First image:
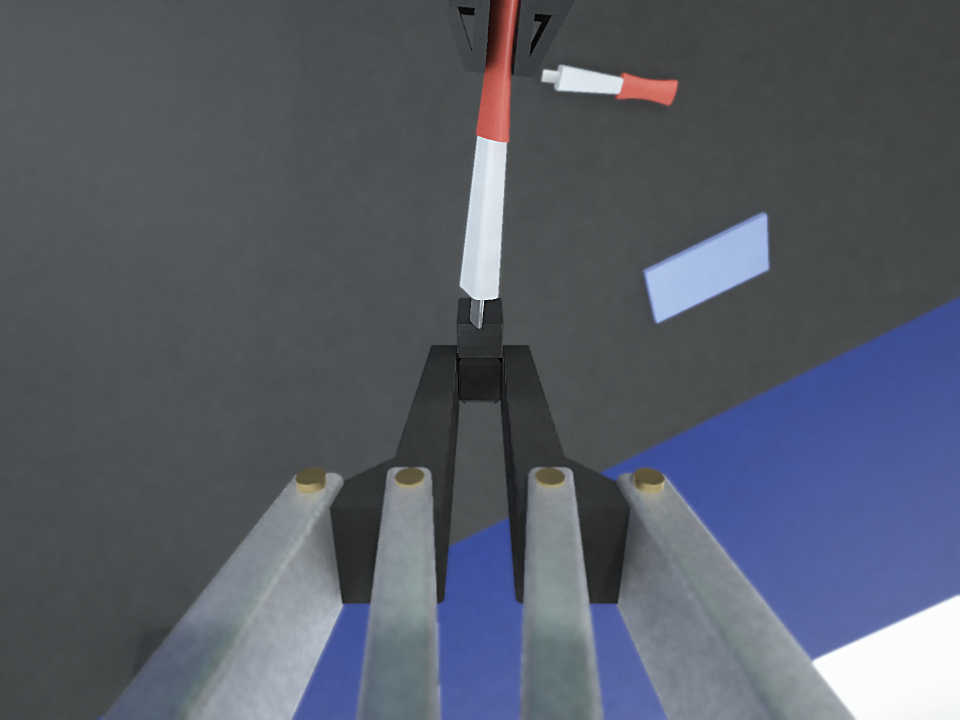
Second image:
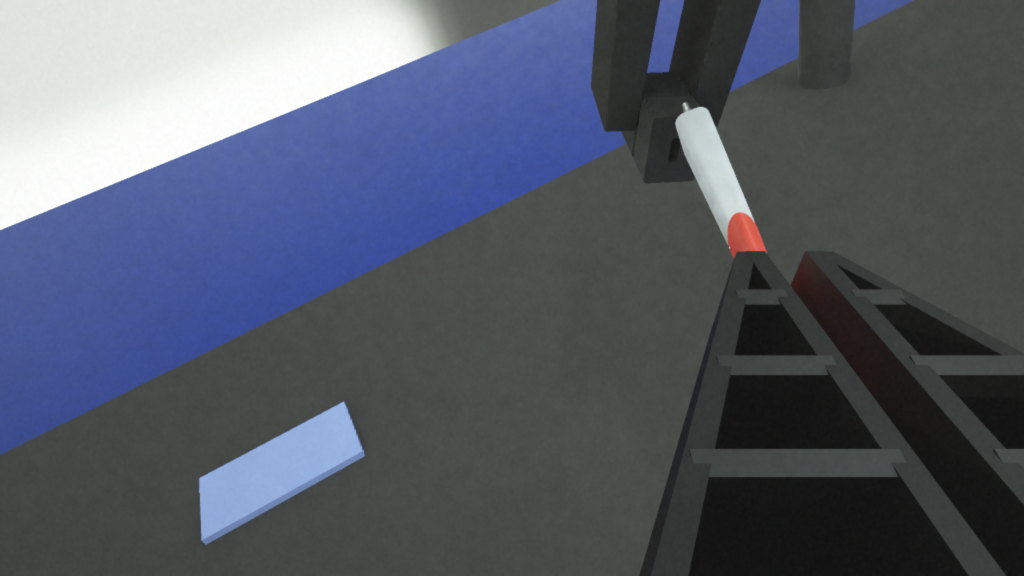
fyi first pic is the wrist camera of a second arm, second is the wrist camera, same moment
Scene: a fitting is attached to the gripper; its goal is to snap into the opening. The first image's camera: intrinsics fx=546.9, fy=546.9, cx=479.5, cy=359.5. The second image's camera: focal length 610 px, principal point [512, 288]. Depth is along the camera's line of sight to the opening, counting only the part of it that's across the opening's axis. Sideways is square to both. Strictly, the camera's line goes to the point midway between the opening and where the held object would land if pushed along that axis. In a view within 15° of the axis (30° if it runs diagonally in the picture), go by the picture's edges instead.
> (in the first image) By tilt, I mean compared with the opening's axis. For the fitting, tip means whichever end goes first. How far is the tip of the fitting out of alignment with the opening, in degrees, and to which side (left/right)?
4.8 degrees, left

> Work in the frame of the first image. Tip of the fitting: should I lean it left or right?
Right.

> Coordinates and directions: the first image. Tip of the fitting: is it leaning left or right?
Left.

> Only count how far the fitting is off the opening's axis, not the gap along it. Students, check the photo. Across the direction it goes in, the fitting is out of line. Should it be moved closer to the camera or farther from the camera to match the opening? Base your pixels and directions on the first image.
Farther

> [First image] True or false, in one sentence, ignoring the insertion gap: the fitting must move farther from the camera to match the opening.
True, it must move farther from the camera.

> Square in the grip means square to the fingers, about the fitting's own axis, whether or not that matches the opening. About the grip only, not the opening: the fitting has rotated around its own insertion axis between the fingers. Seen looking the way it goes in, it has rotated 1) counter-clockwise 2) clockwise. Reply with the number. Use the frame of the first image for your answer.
1

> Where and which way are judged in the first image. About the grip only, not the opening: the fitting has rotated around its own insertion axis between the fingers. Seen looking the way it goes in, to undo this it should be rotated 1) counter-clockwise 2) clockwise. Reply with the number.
2

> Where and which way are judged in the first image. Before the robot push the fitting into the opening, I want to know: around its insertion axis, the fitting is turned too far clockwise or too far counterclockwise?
Too far counterclockwise

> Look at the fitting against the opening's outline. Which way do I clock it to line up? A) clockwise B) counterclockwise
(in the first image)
A

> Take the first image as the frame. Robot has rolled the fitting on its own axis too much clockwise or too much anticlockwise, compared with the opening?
anticlockwise

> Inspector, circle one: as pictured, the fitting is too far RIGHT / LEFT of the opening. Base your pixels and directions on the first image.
Left

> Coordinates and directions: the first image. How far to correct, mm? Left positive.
-1.1 mm

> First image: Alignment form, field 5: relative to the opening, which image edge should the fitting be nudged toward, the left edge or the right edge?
Right edge
